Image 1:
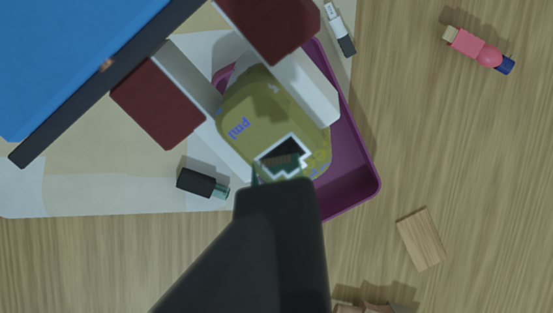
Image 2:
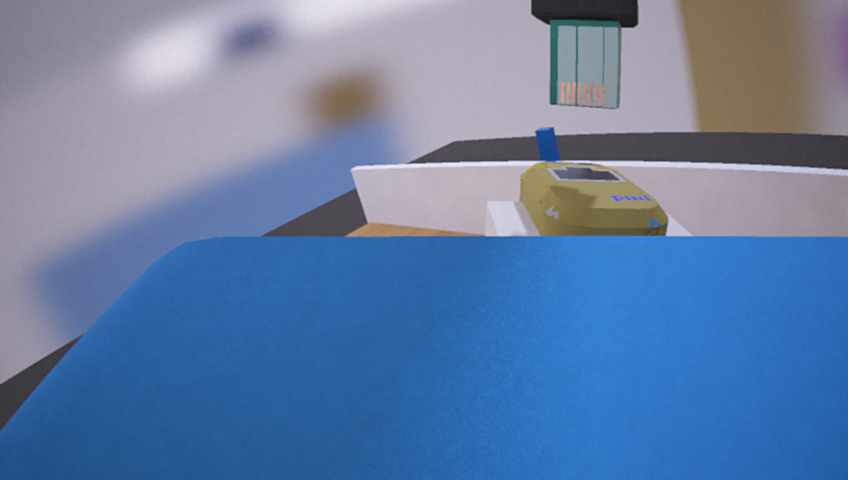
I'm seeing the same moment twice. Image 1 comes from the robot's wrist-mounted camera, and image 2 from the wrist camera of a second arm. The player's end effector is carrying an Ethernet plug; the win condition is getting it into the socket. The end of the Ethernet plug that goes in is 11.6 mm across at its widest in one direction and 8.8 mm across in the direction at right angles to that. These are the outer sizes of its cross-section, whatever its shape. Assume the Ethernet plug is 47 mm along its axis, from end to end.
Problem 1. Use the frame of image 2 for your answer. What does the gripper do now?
Swing the Ethernet plug's tail end 4° towards the camera, pivoting on its tip. Turn it 27° counterclockwise, as seen from its tail end. Shift the Ethernet plug 1 mm right and 4 mm away from the camera. Then push it straight in.
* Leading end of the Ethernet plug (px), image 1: [278, 167]
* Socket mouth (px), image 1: [282, 156]
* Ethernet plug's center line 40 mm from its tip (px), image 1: [279, 289]
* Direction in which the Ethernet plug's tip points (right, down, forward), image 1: [0.00, -0.54, 0.84]
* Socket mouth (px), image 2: [585, 175]
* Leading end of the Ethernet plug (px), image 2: [585, 106]
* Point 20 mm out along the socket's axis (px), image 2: [593, 68]
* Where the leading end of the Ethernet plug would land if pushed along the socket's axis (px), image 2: [579, 179]
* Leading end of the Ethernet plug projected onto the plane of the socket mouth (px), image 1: [280, 142]
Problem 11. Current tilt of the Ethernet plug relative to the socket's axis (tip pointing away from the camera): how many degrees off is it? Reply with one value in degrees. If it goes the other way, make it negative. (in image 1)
-3
